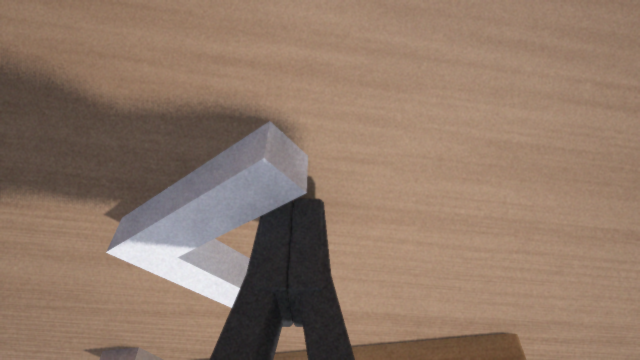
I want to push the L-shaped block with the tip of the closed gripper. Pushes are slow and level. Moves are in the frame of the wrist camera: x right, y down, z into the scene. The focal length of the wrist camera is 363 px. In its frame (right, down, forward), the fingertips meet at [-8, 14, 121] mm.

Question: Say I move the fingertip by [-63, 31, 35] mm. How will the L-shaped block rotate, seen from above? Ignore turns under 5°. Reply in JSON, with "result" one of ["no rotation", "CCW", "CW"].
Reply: {"result": "CW"}

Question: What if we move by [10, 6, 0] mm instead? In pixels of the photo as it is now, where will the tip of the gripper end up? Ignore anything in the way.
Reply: [325, 239]

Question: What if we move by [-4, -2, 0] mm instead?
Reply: [283, 216]
